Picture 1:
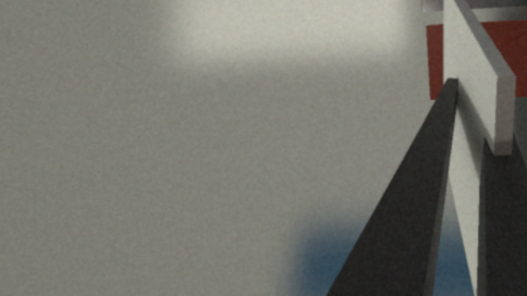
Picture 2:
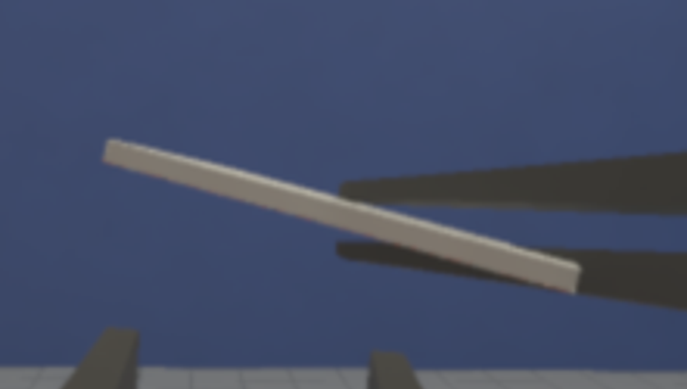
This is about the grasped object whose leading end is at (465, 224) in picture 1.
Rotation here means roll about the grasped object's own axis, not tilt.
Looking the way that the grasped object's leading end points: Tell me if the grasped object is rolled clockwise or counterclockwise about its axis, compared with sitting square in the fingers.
Counterclockwise
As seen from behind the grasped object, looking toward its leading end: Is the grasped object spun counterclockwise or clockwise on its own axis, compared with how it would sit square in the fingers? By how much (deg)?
Counterclockwise, 14°
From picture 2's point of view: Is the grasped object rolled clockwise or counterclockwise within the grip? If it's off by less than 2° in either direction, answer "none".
Clockwise
